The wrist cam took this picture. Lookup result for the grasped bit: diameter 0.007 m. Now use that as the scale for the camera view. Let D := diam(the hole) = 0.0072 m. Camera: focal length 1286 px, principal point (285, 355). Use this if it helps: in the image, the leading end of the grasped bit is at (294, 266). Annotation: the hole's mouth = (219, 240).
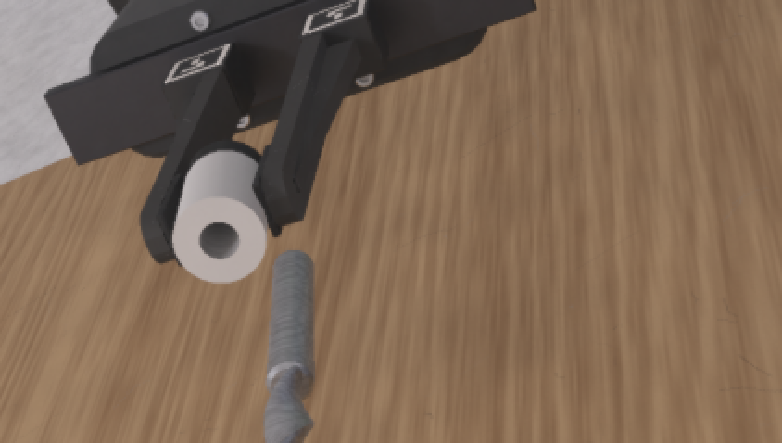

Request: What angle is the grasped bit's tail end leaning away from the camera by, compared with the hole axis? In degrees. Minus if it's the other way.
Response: 0

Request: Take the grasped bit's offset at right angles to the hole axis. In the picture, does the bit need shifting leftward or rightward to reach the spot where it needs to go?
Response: It needs shifting leftward.
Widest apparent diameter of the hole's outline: 41 px
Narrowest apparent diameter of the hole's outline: 37 px
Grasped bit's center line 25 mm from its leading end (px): (291, 335)
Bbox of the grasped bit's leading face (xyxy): [277, 251, 310, 281]
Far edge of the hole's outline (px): (218, 259)
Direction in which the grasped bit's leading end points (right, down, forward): [0.02, -0.49, 0.87]
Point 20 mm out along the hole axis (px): (211, 290)
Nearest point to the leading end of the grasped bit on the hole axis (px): (215, 264)
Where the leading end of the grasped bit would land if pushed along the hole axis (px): (294, 242)
